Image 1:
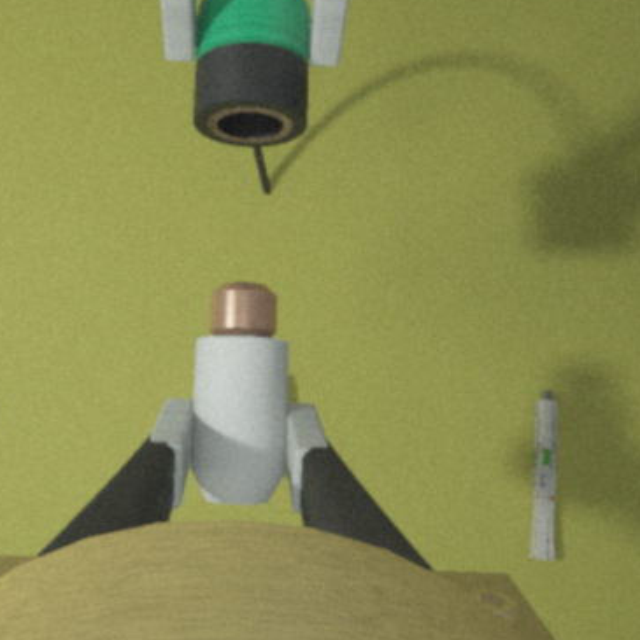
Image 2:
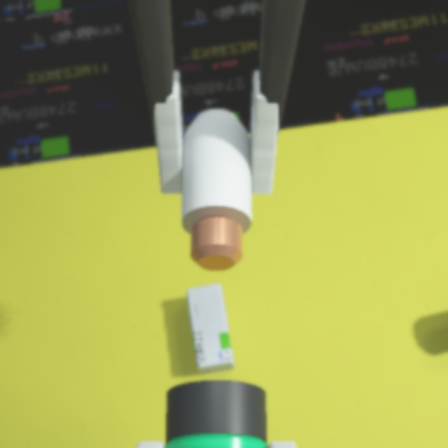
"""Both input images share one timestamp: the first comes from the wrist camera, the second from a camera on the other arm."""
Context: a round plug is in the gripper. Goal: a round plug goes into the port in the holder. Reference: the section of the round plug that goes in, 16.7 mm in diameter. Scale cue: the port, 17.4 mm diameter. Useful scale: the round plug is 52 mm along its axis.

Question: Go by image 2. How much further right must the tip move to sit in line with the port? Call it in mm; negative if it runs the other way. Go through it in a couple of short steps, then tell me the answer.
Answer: Tip at [216, 263], port at [216, 393]
Gap along the axis ≈ 42.3 mm
Pushed straight in, it lands at [216, 393]
Its miss has a component of 0.2 px right
Scale that way ≈ 3.37 px/mm
Offset = 0.2 / 3.37 = 0.1 mm
Final answer: -0.1

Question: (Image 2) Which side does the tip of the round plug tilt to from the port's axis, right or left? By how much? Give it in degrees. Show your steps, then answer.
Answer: Tip at [216, 263]
50 mm back along its center line: [216, 128]
If it were straight, that would be at [216, 129]
The difference has a component of 0.0 px left
At about 2.95 px/mm, that's 0.0 / 2.95 = 0.0 mm
Its back end leans asin(0.0 / 50) = 0° that way
Final answer: 0°

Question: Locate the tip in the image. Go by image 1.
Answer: [244, 286]

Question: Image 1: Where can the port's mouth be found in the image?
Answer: [250, 125]

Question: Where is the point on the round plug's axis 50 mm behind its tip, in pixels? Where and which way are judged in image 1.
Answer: [237, 492]

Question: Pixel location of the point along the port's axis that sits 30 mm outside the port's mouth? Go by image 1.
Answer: [246, 238]

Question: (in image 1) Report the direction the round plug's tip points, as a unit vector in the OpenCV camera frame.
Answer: [0.03, -0.99, 0.17]

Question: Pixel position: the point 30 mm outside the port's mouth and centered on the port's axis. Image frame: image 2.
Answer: [216, 299]

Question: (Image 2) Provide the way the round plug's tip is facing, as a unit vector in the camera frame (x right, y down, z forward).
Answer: [0.00, 0.96, -0.28]

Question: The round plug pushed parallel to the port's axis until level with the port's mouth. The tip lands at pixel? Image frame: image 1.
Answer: [249, 125]
